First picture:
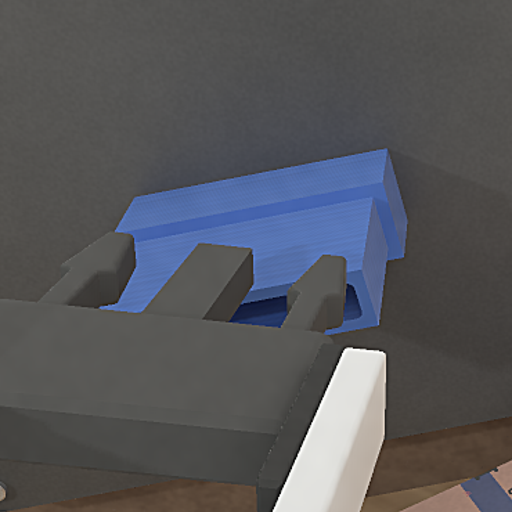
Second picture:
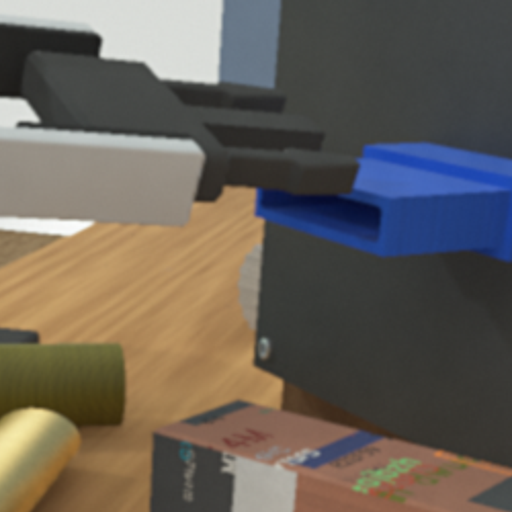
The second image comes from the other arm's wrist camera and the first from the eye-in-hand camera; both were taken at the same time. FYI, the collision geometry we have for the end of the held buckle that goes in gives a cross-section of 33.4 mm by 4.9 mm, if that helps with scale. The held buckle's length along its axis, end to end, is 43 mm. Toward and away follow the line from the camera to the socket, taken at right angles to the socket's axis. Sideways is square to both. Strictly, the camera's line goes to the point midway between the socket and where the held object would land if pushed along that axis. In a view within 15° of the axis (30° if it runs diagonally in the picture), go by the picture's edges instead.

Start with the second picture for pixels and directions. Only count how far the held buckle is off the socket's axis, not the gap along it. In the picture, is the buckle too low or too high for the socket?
It's too high in the picture.

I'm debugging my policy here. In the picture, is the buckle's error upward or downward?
Upward

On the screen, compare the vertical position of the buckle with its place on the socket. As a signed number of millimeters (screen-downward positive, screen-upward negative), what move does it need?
+10 mm

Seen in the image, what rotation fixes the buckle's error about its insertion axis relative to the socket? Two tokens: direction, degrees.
anticlockwise 16

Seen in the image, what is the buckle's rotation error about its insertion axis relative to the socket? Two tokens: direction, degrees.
clockwise 16

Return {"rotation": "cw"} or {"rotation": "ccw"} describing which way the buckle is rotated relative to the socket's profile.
{"rotation": "cw"}

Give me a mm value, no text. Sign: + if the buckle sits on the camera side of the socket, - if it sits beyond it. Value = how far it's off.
5

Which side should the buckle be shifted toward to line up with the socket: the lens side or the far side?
the far side

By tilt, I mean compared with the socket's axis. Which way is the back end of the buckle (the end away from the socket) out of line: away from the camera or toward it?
Away from the camera

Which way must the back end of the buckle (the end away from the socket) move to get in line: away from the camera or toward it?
Toward it

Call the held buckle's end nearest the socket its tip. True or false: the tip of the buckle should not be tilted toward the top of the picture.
False

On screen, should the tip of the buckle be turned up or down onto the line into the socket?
up
